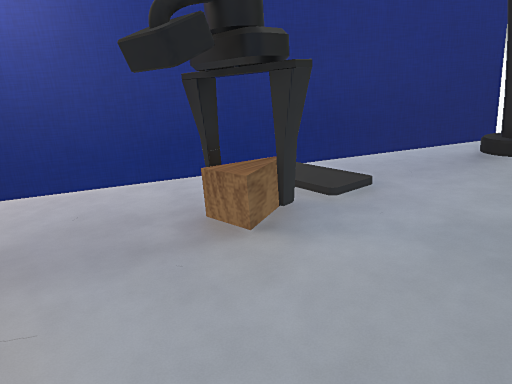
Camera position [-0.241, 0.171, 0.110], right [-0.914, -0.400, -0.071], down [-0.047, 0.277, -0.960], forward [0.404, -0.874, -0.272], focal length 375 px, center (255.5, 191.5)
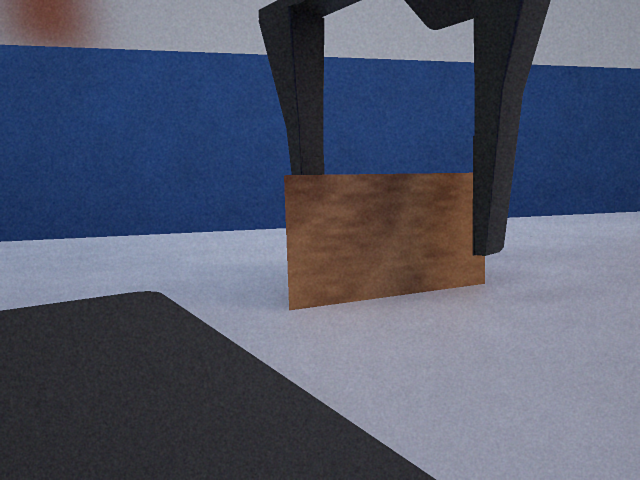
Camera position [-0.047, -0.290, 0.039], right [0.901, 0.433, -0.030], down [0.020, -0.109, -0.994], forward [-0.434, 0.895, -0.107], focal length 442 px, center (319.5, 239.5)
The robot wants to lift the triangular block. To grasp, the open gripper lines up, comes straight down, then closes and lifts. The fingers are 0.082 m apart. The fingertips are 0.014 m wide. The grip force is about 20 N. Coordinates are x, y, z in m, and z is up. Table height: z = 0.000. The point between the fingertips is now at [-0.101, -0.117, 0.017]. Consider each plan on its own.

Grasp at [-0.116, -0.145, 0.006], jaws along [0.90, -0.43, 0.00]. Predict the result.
It's held firmly, and lifts cleanly.

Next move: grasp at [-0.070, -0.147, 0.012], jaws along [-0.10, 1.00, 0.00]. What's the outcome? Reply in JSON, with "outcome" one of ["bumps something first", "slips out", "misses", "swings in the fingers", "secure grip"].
{"outcome": "bumps something first"}

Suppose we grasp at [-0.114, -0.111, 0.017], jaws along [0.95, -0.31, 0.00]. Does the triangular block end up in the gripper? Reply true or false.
true

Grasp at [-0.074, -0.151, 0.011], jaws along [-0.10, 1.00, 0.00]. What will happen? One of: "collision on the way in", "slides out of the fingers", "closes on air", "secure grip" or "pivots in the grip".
collision on the way in

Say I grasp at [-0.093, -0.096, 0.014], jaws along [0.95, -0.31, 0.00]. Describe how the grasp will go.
It's held firmly, and lifts cleanly.

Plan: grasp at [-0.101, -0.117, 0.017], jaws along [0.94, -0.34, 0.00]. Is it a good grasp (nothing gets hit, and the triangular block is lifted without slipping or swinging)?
Yes.

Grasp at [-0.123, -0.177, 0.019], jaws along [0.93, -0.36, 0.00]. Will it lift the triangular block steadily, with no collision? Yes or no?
No
